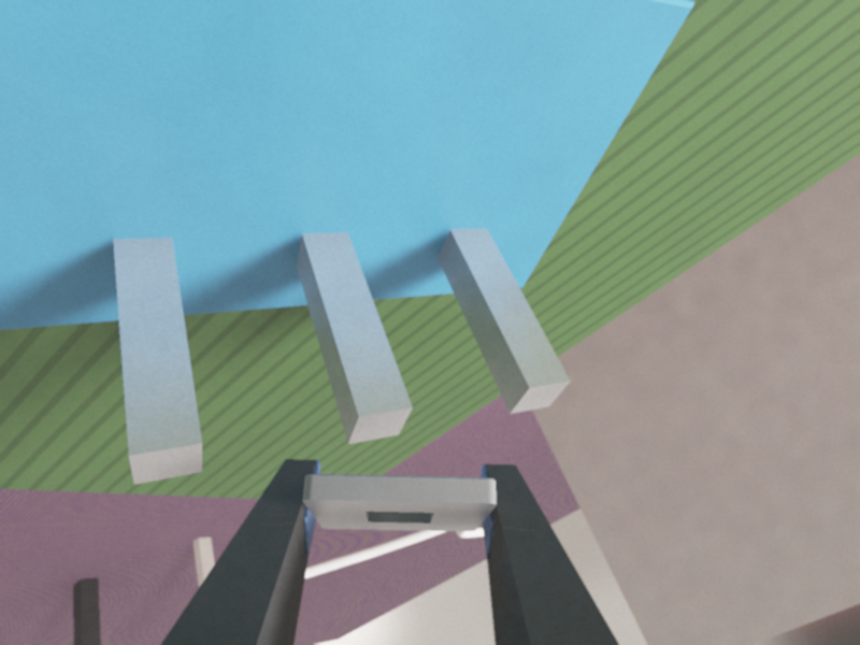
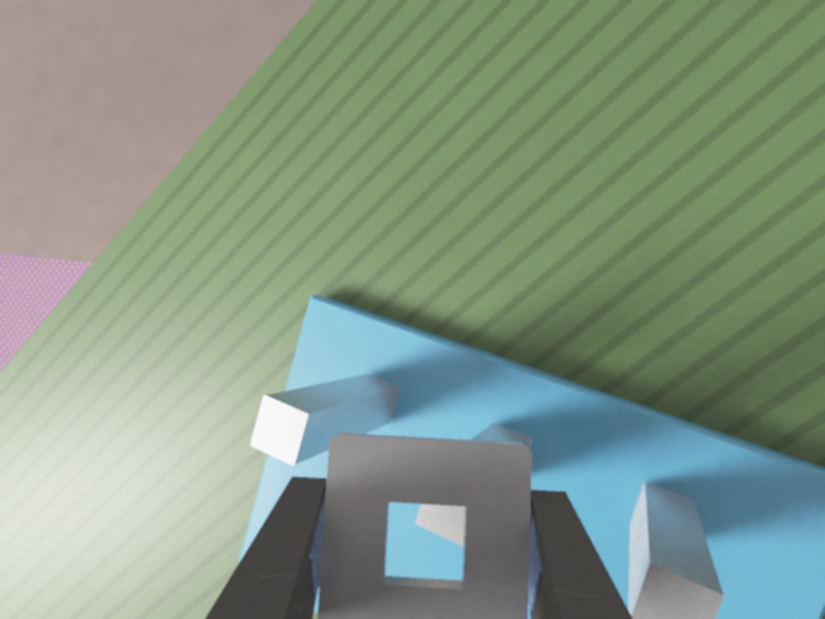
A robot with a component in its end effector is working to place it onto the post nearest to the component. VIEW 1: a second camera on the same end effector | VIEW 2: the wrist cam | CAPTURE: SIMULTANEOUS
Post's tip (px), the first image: (379, 426)
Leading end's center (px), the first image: (400, 494)
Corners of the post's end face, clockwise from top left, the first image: (358, 416), (412, 407), (398, 434), (348, 444)
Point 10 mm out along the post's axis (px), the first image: (394, 469)
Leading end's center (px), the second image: (425, 538)
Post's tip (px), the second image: (450, 508)
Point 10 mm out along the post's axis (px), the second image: (433, 526)
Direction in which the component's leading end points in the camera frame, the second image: [0.02, 0.13, 0.99]
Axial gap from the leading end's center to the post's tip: 15.2 mm
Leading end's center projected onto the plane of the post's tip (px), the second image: (452, 509)
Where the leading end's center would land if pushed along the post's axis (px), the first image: (378, 426)

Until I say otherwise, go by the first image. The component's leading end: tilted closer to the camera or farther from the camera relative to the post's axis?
Closer

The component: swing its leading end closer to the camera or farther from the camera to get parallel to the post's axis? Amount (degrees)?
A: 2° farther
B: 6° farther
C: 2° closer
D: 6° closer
B

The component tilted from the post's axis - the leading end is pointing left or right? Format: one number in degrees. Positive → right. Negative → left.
+20

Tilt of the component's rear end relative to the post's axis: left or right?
Left

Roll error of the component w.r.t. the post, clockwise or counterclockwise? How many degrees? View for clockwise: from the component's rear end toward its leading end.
16° counterclockwise

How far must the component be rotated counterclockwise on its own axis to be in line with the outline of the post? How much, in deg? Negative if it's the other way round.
-16
